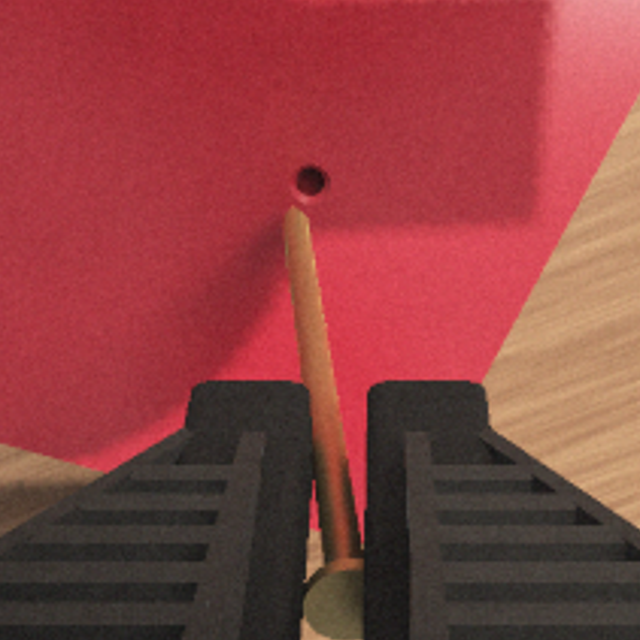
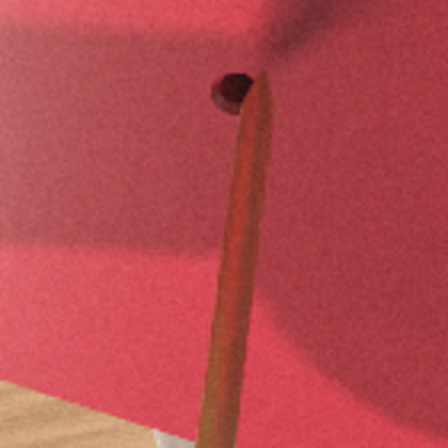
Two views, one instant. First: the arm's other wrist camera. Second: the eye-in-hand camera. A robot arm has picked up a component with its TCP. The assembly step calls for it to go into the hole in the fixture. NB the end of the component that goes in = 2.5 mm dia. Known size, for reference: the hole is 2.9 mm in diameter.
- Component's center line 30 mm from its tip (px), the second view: (220, 406)
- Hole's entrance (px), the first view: (310, 184)
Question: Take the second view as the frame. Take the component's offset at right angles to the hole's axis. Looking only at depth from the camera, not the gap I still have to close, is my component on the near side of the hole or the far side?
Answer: It's on the near side.
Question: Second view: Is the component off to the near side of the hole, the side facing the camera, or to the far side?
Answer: near
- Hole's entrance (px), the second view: (237, 94)
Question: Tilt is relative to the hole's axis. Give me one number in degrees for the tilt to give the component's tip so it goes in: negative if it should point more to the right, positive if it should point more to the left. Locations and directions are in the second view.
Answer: +2°
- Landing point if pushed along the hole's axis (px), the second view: (262, 70)
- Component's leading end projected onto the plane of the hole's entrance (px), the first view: (292, 207)
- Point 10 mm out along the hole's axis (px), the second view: (228, 190)
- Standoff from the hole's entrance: 0.2 mm
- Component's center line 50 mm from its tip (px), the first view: (336, 509)
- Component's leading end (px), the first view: (292, 207)
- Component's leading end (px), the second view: (262, 71)
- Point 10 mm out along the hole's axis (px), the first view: (314, 228)
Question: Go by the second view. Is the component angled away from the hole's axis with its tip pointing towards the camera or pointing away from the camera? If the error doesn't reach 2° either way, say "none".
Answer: none
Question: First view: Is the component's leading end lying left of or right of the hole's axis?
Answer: Left
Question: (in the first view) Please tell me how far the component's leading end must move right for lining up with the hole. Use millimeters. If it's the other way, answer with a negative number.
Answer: +1.8
